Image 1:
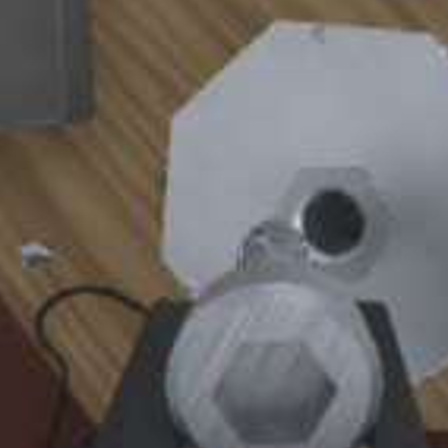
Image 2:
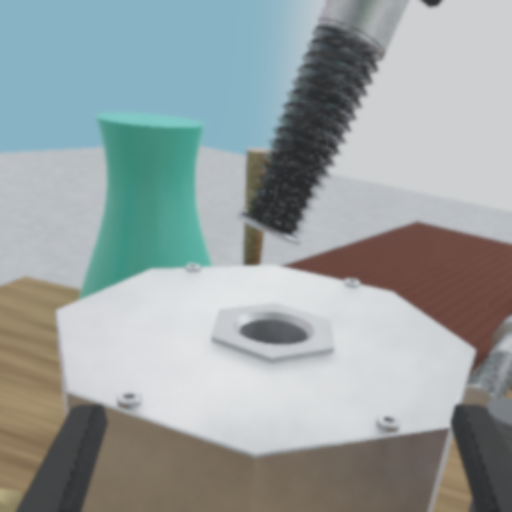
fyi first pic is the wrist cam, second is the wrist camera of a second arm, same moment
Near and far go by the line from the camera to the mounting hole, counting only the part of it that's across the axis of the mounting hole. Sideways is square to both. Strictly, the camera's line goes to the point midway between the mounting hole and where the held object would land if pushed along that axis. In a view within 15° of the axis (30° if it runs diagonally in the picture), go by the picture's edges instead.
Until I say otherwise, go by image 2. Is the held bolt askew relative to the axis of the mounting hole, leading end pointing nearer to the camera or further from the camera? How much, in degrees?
12 degrees nearer
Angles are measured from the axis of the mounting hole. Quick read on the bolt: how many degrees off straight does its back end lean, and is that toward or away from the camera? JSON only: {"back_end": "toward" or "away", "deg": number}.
{"back_end": "away", "deg": 12}
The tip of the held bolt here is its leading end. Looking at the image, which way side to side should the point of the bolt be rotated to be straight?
Right
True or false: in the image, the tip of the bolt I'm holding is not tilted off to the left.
False
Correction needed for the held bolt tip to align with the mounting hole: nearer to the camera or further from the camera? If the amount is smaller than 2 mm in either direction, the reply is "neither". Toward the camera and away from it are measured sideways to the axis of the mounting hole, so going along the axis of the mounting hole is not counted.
Further
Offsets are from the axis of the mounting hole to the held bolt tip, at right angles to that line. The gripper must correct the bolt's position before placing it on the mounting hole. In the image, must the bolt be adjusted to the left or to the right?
To the right
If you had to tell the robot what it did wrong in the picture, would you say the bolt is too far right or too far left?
I'd say it's too far left.
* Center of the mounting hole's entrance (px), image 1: (330, 224)
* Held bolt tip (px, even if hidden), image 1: (274, 253)
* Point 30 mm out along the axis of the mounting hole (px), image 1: (298, 241)
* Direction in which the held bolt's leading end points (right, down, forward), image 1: [0.00, -0.17, 0.98]
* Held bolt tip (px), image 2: (268, 231)
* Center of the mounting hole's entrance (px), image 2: (274, 327)
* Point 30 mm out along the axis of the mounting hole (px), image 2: (283, 231)
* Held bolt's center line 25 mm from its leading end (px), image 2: (305, 144)
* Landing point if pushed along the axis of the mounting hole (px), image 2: (259, 334)
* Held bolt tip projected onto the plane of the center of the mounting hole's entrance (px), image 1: (310, 235)
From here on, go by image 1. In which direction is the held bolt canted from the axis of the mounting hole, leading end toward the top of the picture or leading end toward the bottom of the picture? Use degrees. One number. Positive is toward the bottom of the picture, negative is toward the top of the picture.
-9
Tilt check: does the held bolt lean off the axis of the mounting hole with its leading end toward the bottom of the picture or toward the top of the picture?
Up
